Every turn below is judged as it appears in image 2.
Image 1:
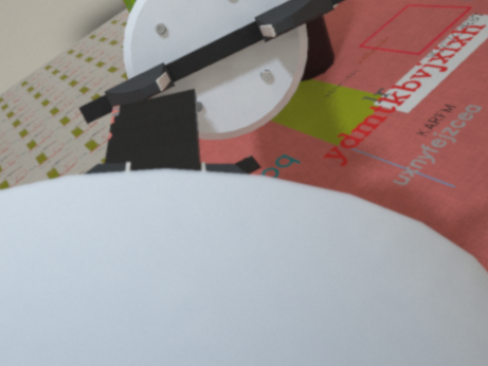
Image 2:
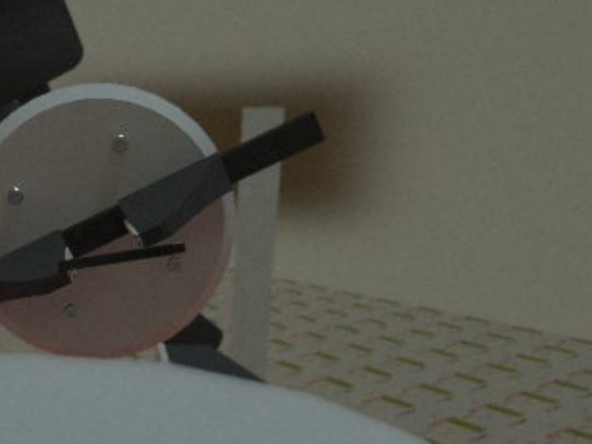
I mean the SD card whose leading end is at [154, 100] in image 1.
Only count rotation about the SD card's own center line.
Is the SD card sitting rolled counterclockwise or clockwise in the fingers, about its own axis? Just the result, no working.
clockwise
